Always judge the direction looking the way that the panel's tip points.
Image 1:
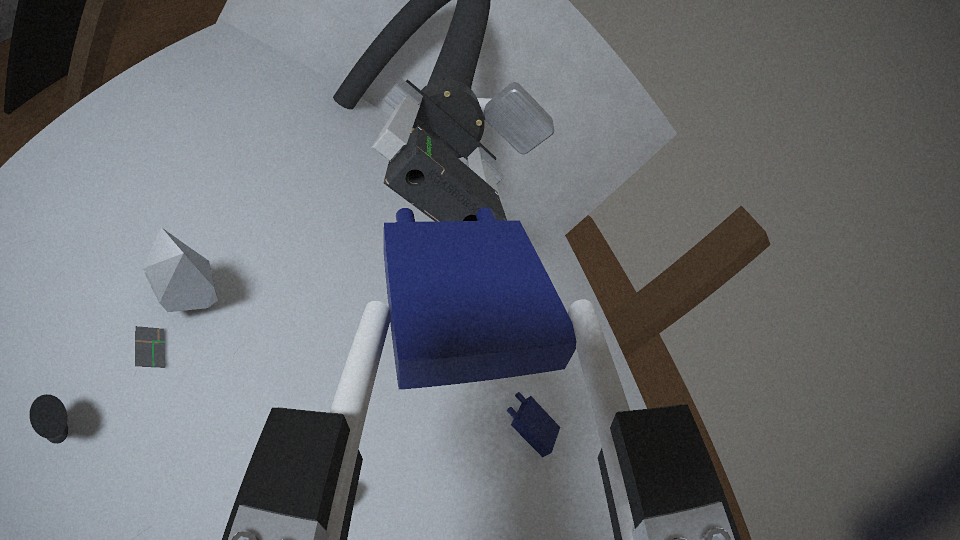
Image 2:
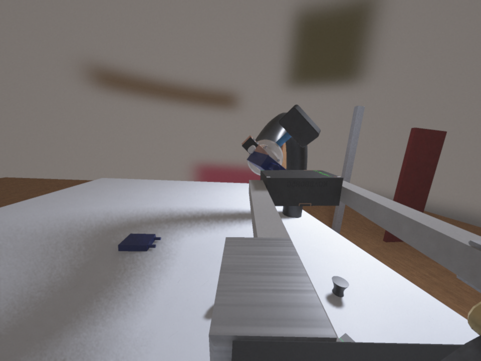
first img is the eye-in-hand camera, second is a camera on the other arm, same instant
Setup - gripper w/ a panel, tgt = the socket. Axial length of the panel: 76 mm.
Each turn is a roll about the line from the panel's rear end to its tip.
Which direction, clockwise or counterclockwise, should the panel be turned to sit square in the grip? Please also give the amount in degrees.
Counterclockwise, 10 deg
